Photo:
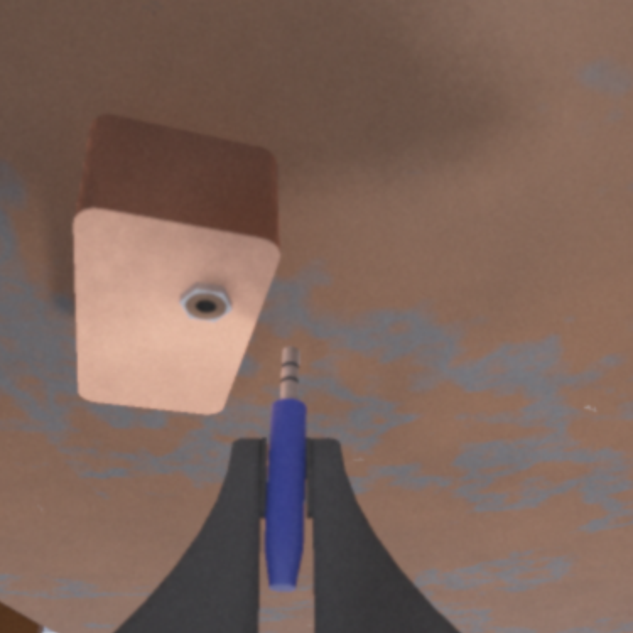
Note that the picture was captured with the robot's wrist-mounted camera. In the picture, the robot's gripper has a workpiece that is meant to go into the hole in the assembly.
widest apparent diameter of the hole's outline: 22 px
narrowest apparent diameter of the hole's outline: 14 px
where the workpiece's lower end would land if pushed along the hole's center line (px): (290, 333)
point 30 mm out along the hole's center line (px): (200, 444)
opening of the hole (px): (206, 306)
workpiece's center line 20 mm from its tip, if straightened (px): (294, 436)
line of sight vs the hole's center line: 51.0 degrees
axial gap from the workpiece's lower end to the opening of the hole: 4.1 mm
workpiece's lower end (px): (291, 349)
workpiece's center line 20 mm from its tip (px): (287, 434)
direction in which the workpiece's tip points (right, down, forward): [0.04, -0.88, 0.48]

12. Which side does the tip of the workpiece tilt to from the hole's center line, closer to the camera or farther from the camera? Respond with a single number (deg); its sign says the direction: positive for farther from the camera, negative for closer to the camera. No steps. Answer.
1.7

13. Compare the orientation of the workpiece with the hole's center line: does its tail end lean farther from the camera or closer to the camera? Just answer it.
closer

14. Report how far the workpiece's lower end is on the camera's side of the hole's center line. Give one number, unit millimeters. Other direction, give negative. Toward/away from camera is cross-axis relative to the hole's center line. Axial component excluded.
-8.3

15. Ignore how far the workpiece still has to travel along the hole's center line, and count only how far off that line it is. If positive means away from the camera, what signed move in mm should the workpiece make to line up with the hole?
-8.3 mm

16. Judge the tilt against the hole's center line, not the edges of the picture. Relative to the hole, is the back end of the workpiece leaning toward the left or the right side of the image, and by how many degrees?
Toward the left side, 3.6 degrees

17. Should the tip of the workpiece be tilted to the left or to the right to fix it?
The tip should be tilted to the left.
